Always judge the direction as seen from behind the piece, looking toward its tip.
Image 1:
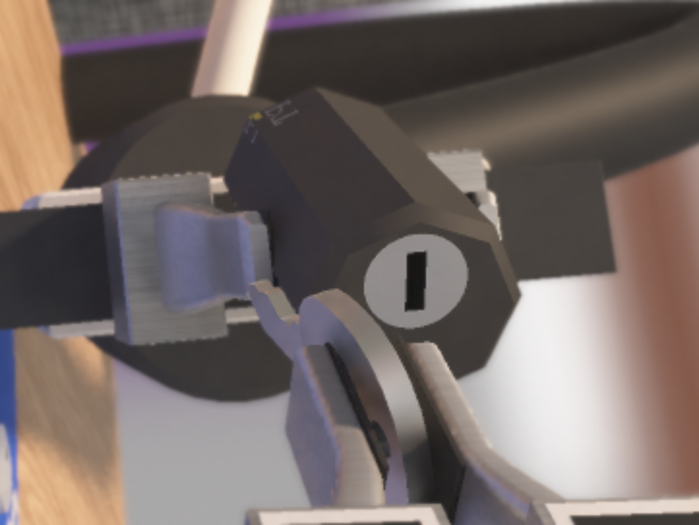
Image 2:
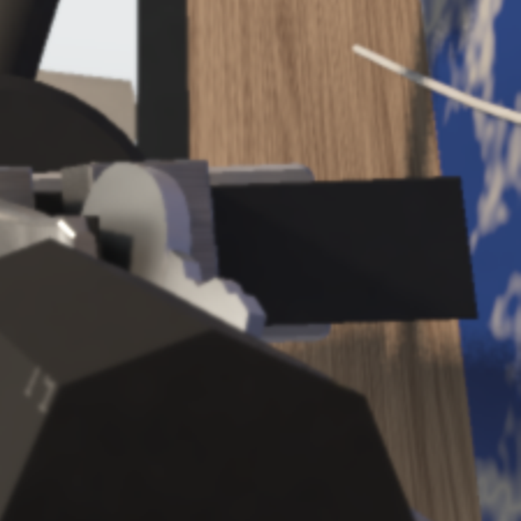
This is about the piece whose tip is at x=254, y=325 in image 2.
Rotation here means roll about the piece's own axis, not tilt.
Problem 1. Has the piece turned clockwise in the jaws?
no
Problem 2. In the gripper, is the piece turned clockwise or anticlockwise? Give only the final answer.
anticlockwise
